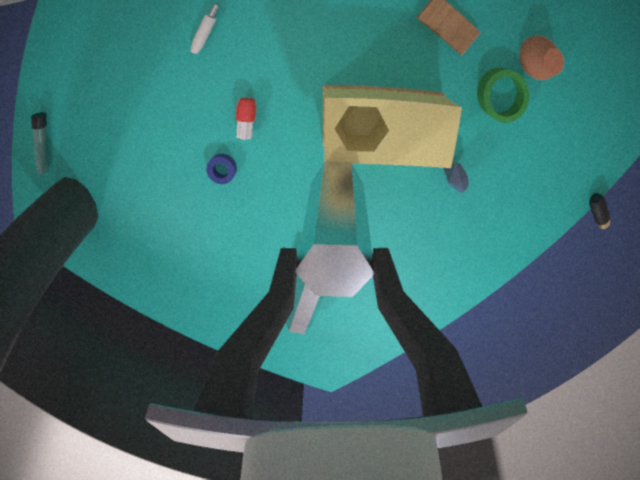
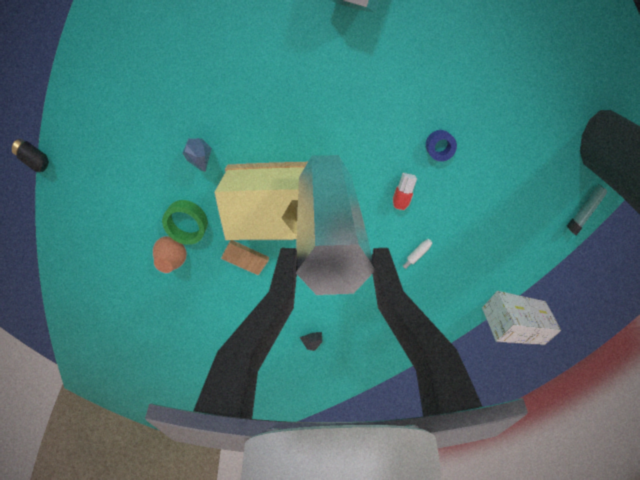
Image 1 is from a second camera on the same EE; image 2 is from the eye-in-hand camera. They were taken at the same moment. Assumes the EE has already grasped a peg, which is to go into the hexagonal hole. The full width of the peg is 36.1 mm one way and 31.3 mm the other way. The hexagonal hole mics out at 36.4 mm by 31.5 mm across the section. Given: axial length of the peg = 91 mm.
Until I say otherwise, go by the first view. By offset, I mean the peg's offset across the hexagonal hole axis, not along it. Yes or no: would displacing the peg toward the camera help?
Yes

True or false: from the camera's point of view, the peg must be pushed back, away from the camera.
False

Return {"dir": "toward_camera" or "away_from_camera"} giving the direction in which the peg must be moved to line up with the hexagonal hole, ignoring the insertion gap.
{"dir": "toward_camera"}

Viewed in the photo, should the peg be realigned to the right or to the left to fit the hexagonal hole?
Right

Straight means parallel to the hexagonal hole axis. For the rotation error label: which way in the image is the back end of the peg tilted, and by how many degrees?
Left, 2°

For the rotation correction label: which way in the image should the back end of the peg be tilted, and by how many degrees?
Right, 2°

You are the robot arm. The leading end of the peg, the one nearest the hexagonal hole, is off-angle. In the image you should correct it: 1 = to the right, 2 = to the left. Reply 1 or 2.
2
